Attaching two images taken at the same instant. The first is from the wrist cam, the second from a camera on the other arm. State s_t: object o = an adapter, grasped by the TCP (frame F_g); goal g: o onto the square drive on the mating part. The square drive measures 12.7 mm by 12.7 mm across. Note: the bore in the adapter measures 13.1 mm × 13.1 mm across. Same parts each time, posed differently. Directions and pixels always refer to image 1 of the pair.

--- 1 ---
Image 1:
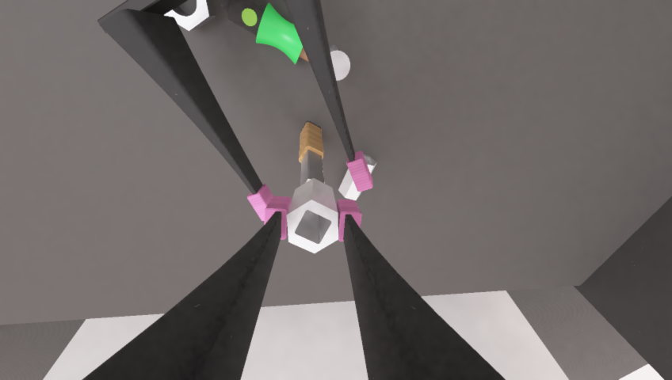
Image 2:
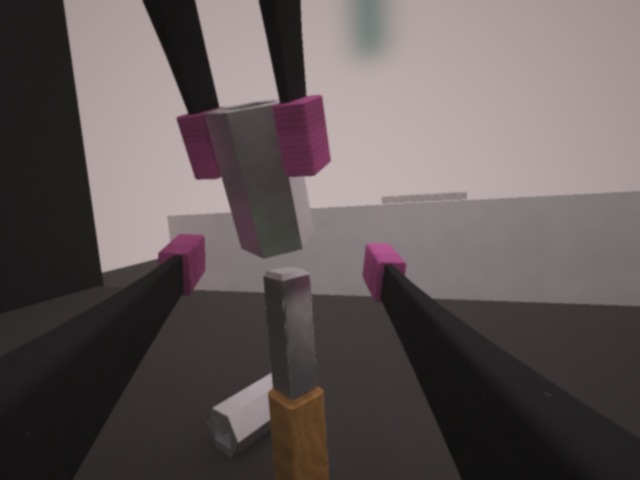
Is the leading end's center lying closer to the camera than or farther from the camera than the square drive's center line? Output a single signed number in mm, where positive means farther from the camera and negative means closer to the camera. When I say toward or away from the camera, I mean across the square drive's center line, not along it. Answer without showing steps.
-2
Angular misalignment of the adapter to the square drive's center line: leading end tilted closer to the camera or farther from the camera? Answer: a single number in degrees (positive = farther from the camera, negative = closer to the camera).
20
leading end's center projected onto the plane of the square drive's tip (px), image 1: [314, 188]
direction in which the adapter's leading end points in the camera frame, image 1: [-0.07, -0.28, 0.96]
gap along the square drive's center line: 11 mm

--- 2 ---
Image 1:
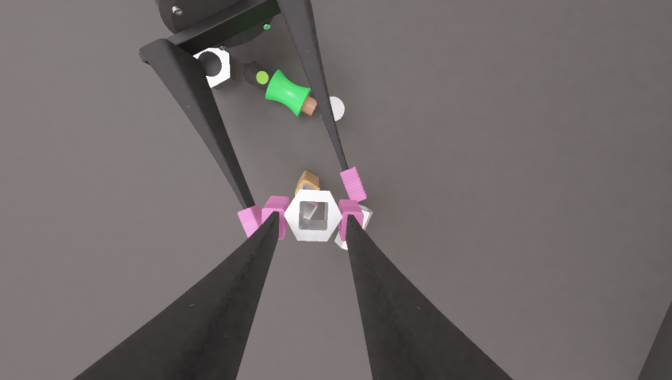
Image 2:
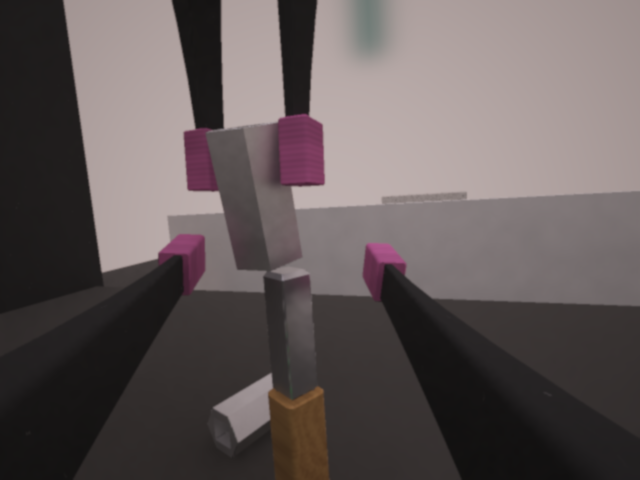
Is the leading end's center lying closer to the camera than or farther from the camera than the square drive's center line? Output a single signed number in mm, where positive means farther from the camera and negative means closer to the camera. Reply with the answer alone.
-1
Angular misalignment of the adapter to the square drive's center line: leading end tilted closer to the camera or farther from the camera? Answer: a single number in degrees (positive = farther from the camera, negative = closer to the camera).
14
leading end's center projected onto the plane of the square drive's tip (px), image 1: [314, 207]
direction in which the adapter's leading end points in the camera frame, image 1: [-0.08, -0.01, 1.00]
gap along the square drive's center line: 5 mm
